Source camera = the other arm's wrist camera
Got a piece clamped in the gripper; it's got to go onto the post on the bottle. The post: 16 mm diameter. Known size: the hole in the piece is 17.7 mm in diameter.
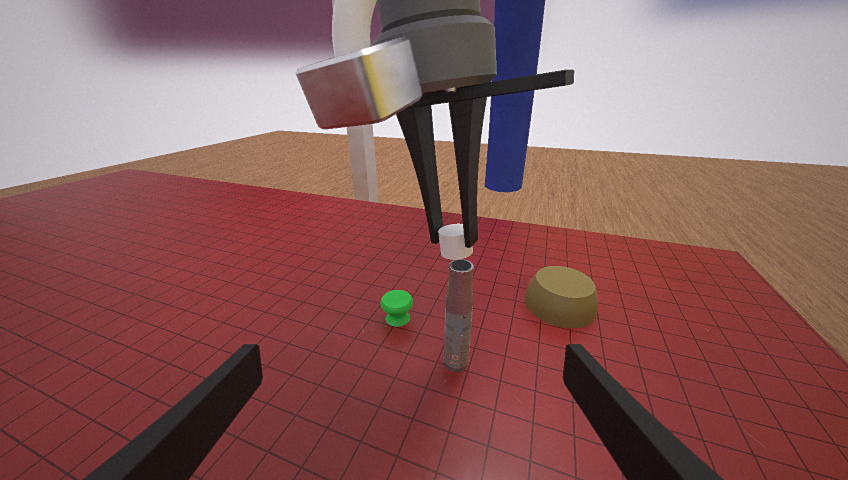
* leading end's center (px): (456, 252)
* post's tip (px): (461, 265)
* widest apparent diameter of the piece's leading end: 32 px
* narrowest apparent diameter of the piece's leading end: 14 px
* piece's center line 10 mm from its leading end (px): (455, 238)
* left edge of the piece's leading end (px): (441, 253)
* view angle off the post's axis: 58 deg
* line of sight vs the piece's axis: 64 deg
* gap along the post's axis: 8.1 mm
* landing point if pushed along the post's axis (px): (456, 263)
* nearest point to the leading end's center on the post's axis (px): (461, 254)
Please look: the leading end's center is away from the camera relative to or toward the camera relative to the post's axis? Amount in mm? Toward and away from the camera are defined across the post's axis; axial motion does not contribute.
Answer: away, 2.2 mm
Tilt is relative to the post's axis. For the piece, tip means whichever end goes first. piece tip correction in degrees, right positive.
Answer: -8
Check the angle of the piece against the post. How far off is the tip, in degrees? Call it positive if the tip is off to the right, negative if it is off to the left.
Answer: +8°
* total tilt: 9 deg
